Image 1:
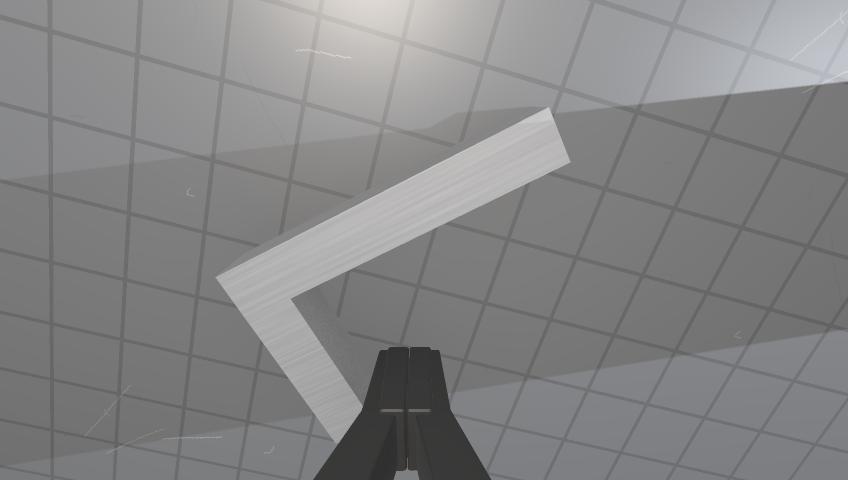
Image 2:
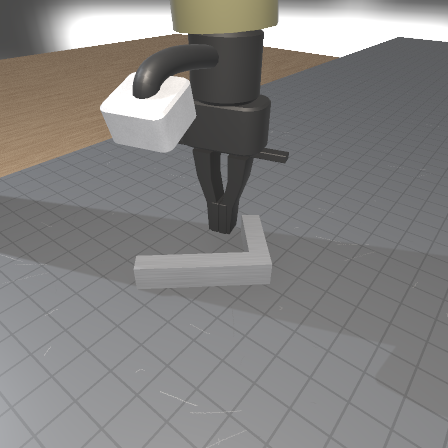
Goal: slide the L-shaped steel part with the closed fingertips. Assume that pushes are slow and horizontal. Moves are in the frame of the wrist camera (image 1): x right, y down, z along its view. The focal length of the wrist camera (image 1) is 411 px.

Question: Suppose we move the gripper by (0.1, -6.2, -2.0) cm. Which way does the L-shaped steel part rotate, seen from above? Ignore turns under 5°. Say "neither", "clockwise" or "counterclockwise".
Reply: counterclockwise
